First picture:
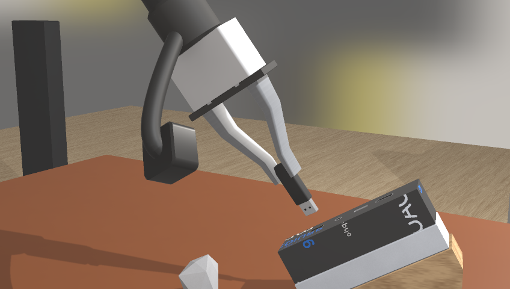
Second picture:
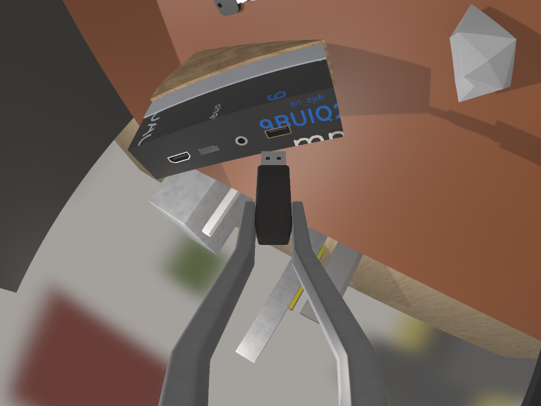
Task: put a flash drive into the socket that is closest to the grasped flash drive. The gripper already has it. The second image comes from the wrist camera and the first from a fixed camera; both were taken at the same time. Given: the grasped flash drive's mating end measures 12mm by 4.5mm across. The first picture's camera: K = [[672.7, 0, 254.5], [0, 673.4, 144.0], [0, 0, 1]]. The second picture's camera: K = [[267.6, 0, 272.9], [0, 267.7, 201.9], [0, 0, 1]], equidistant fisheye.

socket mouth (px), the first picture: (316, 228)
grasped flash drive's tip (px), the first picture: (312, 212)
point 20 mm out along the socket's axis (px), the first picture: (305, 208)
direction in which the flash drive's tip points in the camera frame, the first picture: [0.55, 0.83, 0.11]
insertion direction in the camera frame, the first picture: [0.48, 0.88, 0.05]
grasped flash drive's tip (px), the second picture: (273, 154)
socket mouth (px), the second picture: (278, 132)
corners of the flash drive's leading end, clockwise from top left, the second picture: (261, 150), (285, 150), (285, 157), (261, 157)
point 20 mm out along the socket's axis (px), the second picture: (277, 159)
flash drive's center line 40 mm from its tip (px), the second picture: (273, 219)
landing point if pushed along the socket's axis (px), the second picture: (274, 136)
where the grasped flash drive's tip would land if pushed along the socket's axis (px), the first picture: (319, 226)
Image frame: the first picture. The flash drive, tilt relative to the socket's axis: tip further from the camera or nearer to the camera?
further
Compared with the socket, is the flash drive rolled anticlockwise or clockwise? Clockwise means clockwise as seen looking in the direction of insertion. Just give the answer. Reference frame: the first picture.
clockwise
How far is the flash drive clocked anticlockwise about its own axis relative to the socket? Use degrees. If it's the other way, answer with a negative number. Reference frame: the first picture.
-19
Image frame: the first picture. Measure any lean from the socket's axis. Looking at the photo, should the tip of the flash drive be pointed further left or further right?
It should be pointed further left.
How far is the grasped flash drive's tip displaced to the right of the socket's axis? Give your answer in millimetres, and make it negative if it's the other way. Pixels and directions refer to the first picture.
3.5
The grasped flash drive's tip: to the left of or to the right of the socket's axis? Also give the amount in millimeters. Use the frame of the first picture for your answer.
right, 3.5 mm
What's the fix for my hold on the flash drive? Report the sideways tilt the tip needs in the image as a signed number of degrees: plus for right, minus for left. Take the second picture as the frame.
2°
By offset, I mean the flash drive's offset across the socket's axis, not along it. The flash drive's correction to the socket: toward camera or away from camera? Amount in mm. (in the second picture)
Toward camera, 3.3 mm.
